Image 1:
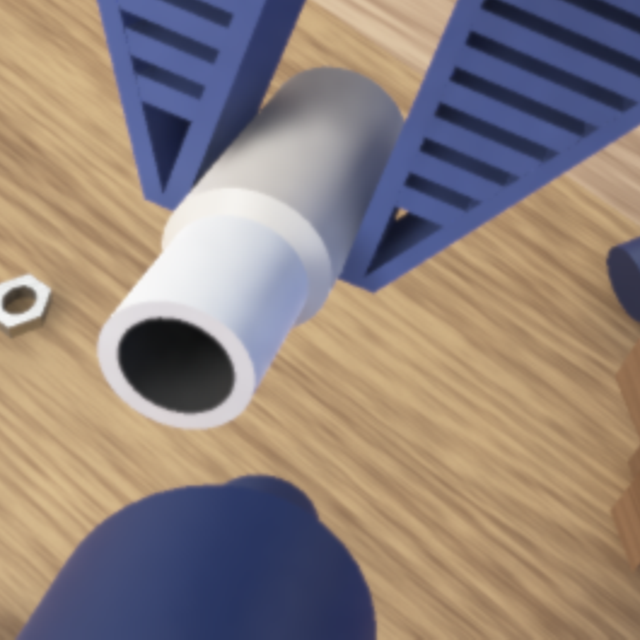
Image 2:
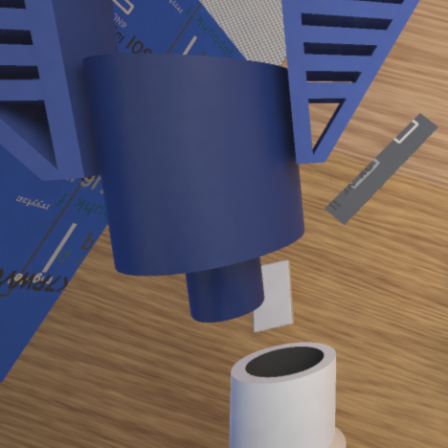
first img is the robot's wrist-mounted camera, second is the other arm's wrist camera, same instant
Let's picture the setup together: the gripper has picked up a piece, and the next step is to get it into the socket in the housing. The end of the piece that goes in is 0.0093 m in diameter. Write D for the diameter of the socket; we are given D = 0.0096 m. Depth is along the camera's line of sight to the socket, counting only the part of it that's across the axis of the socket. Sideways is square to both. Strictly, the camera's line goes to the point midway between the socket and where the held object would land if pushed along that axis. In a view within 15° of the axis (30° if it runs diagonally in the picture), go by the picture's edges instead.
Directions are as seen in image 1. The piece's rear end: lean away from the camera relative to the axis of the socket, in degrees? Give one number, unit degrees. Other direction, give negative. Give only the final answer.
-9
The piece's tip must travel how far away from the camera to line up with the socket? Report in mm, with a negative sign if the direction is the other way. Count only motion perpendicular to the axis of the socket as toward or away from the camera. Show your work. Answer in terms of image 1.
Image 1: leading end at (261, 523), socket at (176, 366)
Image 2: leading end at (229, 308), socket at (286, 360)
Let g be the gap along the axis, d the offset away from image 1's camera, and s the offset to the right in image 1
s ≈ 11.8 mm
In image 1 it looks 6.1 mm out along the axis: 0.77 g + 0.64 d - 0.05 s = 6.1
In image 2 it looks -7.7 mm across the axis (right is positive): 0.53 d - 0.85 s = -7.7
Solving: g = 5.0 mm, d = 4.4 mm
So: -4.4
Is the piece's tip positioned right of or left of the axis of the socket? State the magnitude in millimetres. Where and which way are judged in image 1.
right, 11.8 mm
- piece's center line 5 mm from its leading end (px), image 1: (238, 578)
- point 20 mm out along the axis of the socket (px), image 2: (289, 213)
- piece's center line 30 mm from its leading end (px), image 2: (205, 105)
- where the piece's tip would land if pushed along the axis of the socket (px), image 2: (228, 344)
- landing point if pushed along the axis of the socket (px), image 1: (289, 465)
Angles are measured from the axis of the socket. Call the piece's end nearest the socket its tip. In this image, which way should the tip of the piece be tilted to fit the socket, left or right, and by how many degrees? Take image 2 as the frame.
Left, 6 degrees
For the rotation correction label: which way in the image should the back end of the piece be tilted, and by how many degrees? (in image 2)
Right, 6°
